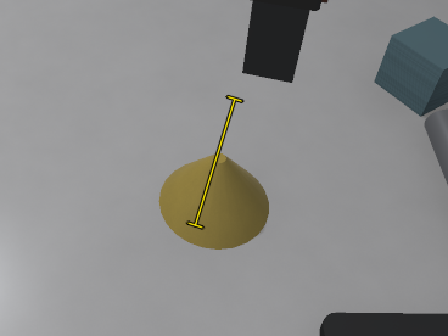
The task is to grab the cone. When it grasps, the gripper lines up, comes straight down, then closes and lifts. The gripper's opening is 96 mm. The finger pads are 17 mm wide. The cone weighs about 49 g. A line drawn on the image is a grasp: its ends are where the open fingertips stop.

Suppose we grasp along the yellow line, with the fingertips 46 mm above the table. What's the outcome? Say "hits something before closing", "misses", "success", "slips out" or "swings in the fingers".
misses
